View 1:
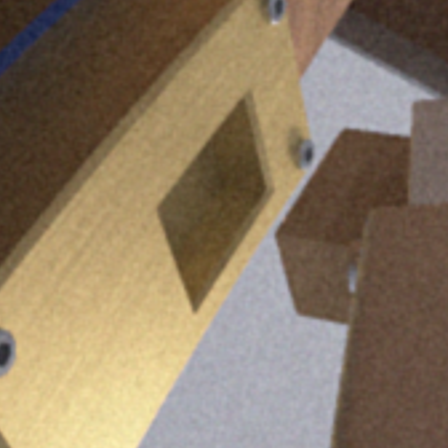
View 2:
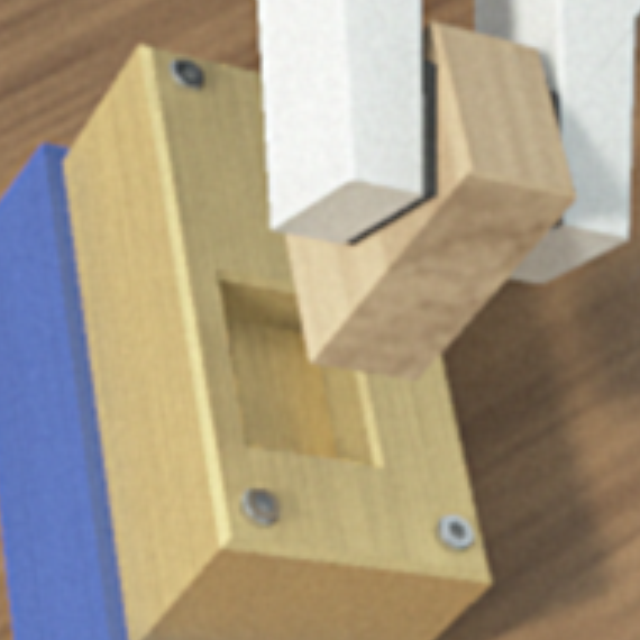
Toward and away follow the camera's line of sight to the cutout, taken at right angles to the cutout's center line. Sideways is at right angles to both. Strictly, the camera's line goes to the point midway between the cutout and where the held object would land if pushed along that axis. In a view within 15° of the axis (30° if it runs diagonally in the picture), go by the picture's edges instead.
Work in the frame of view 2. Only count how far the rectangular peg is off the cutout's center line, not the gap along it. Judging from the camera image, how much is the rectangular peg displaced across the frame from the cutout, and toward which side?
0.7 mm toward the left
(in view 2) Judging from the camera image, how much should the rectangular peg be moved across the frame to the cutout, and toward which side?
0.7 mm toward the right
